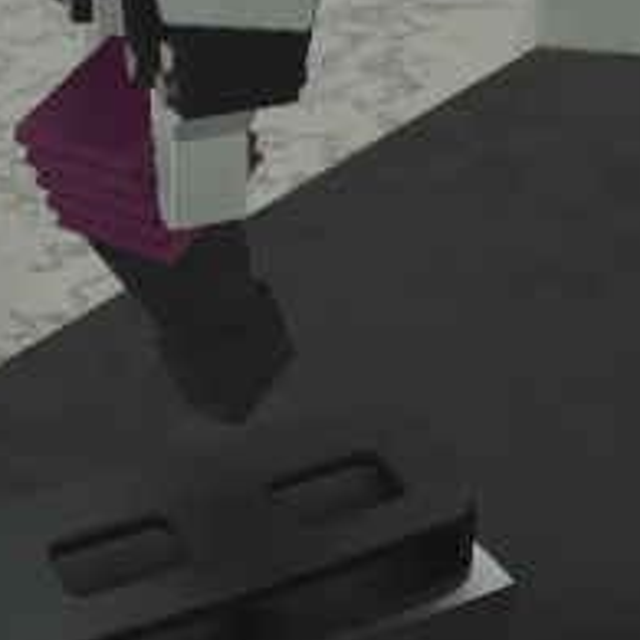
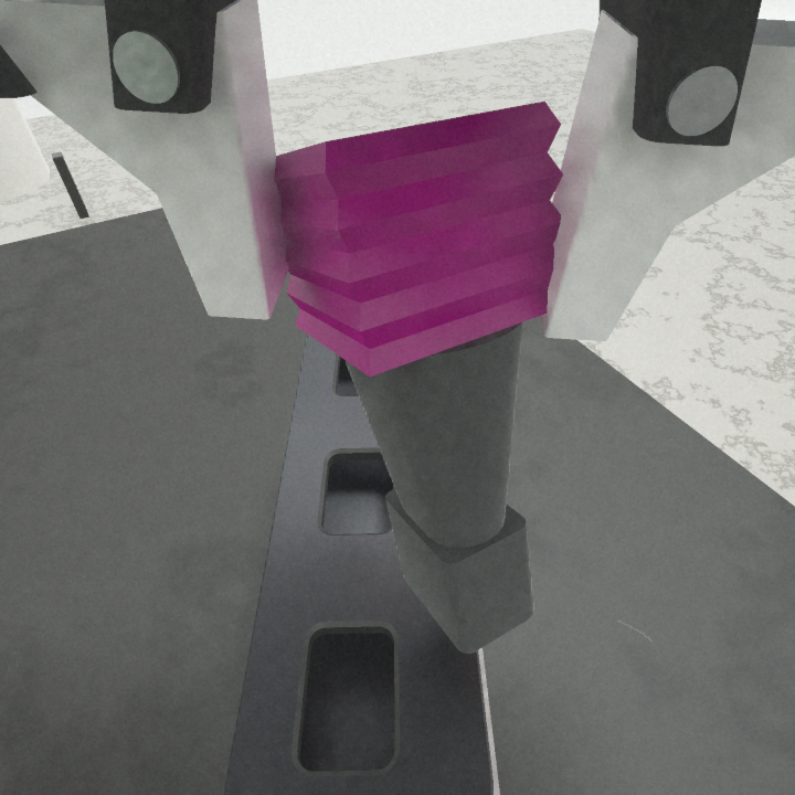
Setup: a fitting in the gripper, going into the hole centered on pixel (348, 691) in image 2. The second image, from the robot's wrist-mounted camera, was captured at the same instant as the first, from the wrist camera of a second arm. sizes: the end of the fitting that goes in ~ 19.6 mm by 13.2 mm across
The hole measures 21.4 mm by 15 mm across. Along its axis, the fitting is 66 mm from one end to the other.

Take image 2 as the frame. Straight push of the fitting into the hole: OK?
Not yet. Tilt the fitting's top 8.3° right and 19.2° to the near side, pivoting on its bottom. Twist it 28.2° clockwise, as seen from its top. Move the fitting 19.2 mm left and 8.8 mm to the near side. Then push it straight in.
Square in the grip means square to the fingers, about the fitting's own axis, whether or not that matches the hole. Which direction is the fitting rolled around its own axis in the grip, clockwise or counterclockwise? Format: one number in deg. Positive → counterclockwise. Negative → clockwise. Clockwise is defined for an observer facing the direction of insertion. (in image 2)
+29.0
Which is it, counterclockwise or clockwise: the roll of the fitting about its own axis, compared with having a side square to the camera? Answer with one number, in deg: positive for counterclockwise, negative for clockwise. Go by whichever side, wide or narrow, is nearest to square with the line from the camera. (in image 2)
+26.2
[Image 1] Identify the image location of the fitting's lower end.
[241, 379]
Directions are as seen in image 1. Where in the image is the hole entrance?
[336, 485]
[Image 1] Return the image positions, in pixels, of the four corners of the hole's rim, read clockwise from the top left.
[263, 479], [370, 446], [411, 490], [300, 527]
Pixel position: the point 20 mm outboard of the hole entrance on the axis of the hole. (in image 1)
[335, 391]
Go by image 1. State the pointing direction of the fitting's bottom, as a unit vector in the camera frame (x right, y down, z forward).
[0.19, 0.72, 0.67]
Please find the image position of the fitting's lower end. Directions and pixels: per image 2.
[465, 595]
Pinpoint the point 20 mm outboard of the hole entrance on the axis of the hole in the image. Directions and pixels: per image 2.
[335, 642]
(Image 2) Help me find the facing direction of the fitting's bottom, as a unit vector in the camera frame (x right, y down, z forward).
[0.18, 0.89, 0.42]
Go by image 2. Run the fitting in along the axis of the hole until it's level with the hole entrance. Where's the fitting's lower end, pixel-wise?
[460, 632]
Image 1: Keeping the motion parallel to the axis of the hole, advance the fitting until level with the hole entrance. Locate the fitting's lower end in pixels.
[245, 442]
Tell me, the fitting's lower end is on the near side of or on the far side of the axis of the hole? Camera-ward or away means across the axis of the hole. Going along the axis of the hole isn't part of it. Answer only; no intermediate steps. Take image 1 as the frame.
far side
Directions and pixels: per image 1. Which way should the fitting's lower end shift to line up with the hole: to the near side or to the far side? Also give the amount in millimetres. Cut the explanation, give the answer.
13.7 mm to the near side
